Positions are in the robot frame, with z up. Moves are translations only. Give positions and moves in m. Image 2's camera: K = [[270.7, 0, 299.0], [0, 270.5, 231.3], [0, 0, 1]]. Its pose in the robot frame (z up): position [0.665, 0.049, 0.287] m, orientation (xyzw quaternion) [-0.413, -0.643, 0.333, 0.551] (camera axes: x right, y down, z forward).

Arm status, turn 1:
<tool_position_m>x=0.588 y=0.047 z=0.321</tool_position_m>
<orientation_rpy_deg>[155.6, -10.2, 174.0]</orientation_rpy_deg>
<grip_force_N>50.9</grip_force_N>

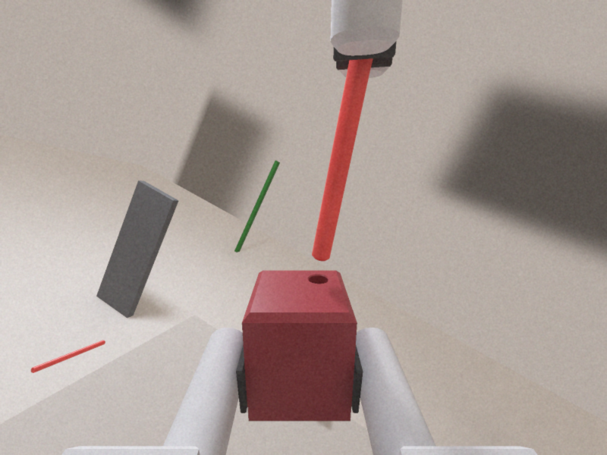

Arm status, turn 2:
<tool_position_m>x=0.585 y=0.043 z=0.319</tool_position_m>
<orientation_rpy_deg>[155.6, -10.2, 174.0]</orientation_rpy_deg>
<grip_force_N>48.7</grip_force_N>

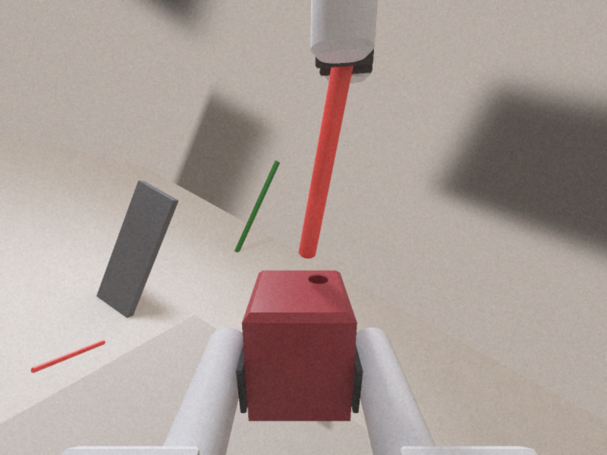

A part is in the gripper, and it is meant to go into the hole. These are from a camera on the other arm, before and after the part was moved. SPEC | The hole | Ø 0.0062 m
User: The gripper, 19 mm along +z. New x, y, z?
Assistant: x=0.585 y=0.043 z=0.338

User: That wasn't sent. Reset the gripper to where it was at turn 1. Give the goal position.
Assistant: x=0.588 y=0.047 z=0.321
